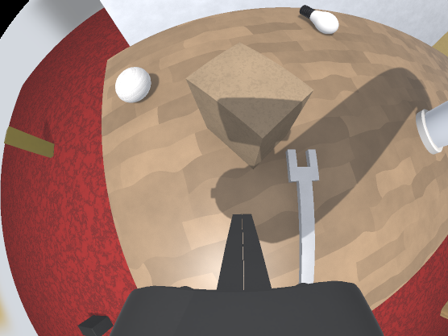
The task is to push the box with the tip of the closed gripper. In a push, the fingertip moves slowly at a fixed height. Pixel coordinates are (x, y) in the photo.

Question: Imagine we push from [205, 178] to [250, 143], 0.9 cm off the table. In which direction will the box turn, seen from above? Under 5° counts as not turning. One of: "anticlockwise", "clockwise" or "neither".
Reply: anticlockwise
